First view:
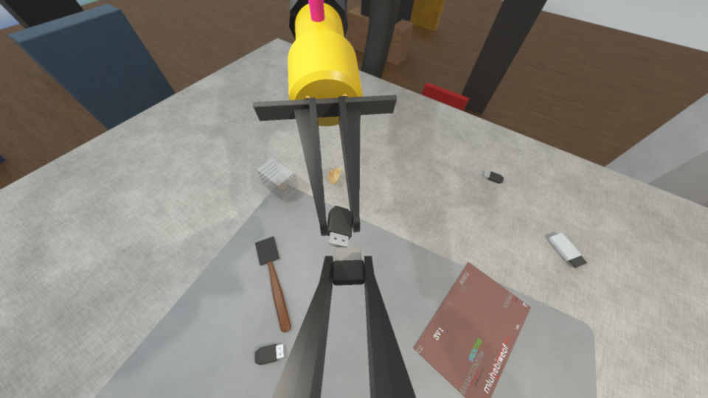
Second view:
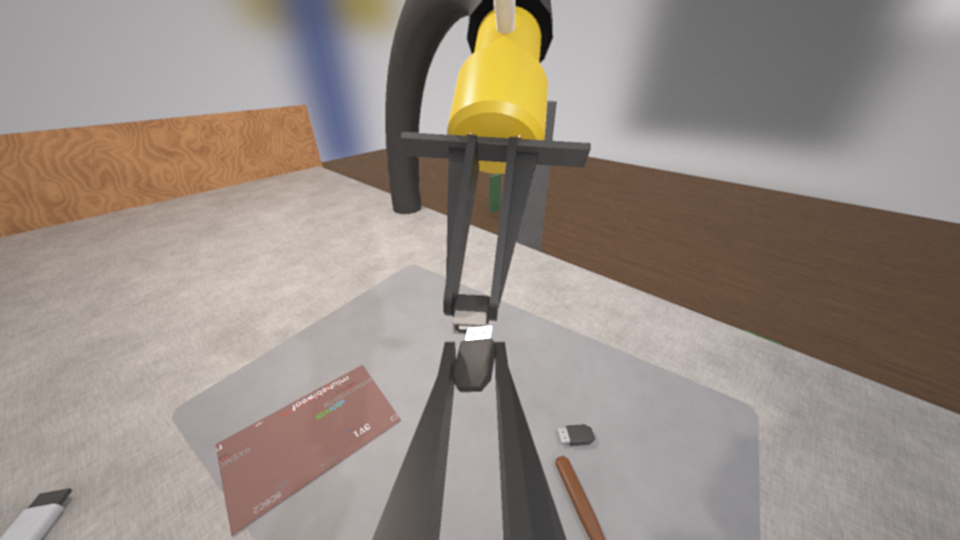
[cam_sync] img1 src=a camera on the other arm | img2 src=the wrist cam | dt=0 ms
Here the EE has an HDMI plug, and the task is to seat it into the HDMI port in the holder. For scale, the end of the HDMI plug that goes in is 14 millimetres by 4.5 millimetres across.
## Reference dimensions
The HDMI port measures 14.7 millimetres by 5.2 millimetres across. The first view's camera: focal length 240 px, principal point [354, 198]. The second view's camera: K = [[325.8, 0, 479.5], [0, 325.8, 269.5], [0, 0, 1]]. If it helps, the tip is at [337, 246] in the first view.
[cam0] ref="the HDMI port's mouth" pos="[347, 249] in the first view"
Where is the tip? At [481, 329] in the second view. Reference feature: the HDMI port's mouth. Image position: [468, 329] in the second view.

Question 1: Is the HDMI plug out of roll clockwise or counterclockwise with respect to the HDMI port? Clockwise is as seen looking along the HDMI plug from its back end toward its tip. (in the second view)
counterclockwise
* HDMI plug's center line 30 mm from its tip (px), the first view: [340, 213]
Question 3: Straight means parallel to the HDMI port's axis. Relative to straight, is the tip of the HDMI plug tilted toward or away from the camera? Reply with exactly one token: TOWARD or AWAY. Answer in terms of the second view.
TOWARD
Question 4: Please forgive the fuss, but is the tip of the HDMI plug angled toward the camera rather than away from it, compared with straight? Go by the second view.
Yes
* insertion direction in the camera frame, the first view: [0.04, 0.83, -0.56]
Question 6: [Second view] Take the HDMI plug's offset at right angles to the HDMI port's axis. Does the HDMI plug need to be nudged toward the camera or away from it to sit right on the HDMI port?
Away from it
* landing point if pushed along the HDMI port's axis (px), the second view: [481, 327]
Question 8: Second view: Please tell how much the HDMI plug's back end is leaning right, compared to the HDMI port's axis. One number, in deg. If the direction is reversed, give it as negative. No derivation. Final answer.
-4
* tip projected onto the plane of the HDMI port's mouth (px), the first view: [337, 248]
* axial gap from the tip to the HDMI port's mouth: 1.9 mm
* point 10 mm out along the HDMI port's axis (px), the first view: [347, 237]
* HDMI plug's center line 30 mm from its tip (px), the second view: [471, 379]
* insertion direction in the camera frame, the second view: [0.09, -0.57, 0.81]
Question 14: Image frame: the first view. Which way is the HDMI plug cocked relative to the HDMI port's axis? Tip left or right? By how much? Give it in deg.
left, 5°
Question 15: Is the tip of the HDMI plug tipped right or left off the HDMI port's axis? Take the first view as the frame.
left
